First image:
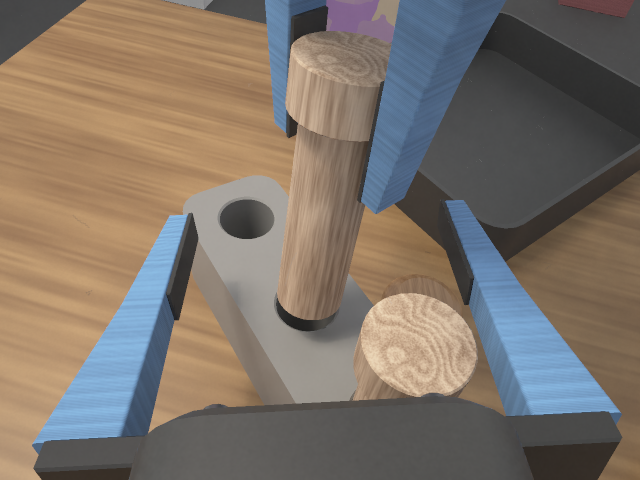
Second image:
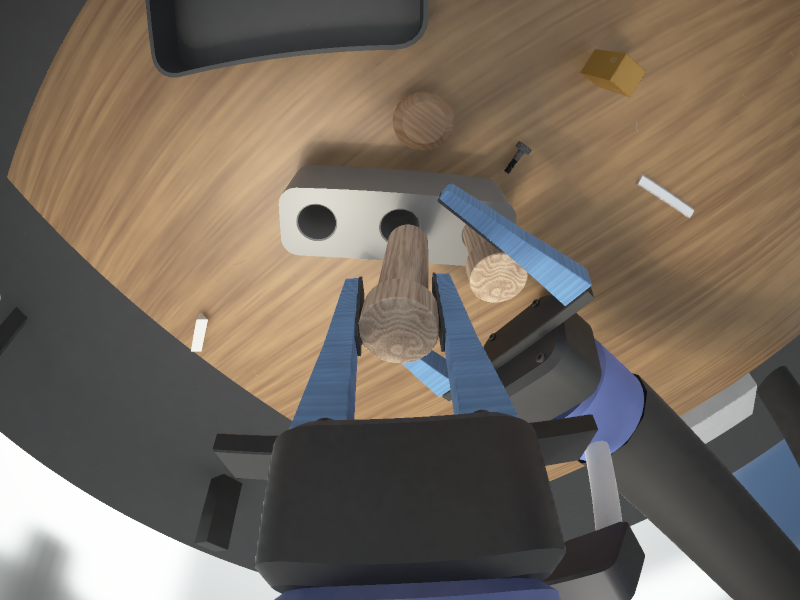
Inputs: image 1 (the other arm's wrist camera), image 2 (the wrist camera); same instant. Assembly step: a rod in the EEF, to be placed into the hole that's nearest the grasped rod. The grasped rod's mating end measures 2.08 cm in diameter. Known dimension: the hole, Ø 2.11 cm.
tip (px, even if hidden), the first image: [308, 298]
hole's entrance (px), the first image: [306, 303]
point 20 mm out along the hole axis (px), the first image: [311, 267]
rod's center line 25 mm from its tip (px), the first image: [319, 241]
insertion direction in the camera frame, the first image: [-0.09, 0.65, 0.75]
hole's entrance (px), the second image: [400, 227]
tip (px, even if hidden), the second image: [408, 241]
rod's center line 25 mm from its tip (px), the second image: [405, 262]
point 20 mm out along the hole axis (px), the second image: [400, 245]
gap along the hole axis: 10.3 mm
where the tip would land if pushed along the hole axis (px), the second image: [407, 232]
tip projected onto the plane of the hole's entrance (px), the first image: [306, 316]
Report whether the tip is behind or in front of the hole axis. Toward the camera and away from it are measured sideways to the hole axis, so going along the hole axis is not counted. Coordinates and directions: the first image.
in front
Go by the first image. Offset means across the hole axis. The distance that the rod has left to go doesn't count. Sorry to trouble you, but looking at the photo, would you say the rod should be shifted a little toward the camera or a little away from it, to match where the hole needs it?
away
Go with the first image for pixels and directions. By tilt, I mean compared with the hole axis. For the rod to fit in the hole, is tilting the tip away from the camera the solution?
Yes
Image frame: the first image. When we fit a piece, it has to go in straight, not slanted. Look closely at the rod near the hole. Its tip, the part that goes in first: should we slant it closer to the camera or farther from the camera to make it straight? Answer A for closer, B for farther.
B
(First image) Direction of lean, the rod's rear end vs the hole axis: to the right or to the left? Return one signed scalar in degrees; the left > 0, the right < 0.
-2
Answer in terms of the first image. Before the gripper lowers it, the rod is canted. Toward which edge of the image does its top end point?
Right
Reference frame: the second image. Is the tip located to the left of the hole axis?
no
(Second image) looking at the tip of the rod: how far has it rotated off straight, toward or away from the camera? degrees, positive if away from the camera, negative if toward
+7°
